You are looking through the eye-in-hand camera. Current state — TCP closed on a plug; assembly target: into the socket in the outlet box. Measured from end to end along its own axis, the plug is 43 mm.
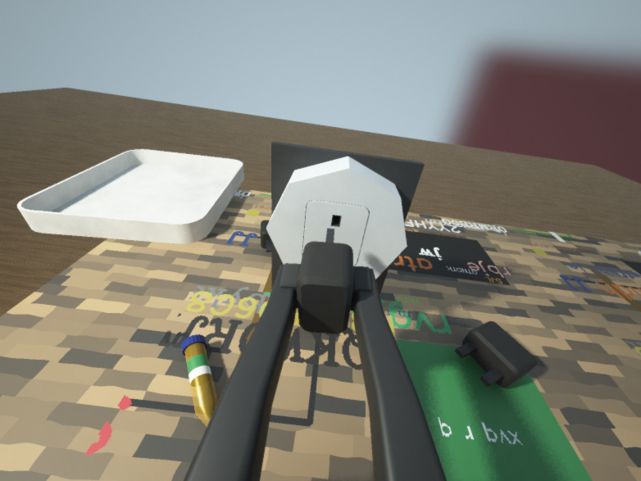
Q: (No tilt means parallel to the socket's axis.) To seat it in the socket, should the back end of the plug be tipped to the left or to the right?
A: right
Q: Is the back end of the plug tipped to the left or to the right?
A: left
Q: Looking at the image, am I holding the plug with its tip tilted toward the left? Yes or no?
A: No
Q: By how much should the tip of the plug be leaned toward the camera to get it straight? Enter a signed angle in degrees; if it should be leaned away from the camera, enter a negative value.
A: -4°
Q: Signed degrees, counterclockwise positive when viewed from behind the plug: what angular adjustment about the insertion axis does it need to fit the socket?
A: -5
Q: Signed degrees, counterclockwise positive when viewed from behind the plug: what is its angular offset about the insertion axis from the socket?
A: +5
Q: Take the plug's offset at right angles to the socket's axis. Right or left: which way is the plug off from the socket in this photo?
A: It's off to the left.
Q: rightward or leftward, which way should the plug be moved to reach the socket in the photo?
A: rightward
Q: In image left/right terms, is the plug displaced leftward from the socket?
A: Yes
